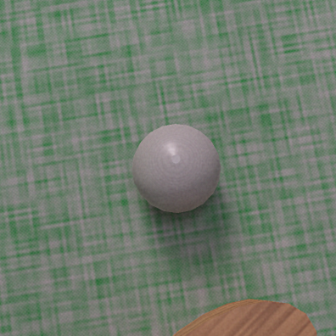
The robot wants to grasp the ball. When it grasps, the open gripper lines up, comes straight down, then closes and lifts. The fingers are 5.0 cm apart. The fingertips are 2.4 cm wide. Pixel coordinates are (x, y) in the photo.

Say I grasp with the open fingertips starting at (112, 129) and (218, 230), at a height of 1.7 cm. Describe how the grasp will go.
It's held firmly, and lifts cleanly.
